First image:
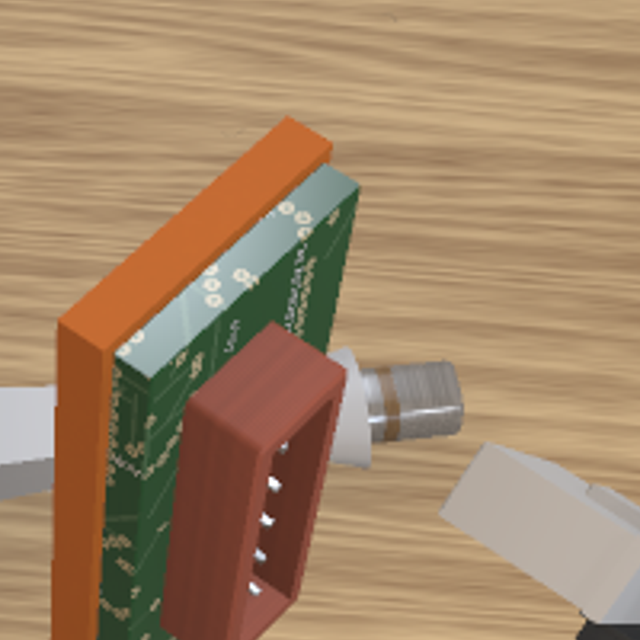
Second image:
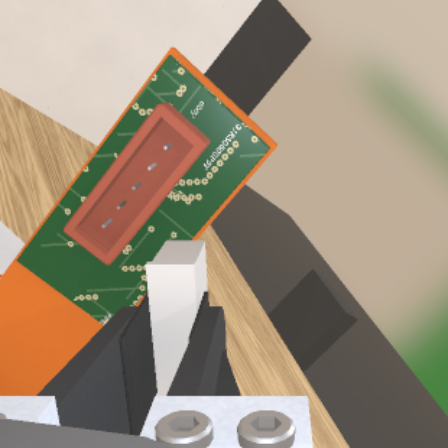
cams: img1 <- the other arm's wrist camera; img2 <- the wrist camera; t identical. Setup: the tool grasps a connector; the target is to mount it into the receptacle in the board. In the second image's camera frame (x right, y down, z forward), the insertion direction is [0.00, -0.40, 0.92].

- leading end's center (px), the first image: (498,486)
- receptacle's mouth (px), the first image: (282,533)
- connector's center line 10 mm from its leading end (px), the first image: (575,536)
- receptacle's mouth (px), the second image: (132,189)
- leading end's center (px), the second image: (190,310)
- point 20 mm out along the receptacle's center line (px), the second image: (107,207)
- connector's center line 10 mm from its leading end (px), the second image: (183,328)
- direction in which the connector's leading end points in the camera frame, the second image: [0.00, -0.39, 0.92]
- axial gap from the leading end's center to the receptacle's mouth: 0.98 cm
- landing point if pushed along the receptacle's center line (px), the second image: (196,295)
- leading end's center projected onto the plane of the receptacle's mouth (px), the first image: (424,438)

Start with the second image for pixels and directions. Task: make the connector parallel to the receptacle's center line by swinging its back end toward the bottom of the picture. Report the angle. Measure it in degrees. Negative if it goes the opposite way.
0

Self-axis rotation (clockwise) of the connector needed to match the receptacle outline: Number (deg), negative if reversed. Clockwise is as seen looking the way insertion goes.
42

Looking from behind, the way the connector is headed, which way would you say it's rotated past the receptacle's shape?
Counterclockwise.

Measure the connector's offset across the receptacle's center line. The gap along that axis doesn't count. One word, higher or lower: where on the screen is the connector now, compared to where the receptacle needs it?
lower

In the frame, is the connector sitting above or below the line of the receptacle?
Below

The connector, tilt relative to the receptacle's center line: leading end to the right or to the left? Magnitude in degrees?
0°

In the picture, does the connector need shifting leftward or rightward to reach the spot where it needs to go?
It needs shifting leftward.

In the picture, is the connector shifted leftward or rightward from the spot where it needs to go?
It's shifted rightward.

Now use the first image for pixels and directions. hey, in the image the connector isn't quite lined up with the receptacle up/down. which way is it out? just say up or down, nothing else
up

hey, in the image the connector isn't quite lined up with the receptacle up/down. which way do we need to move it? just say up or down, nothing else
down
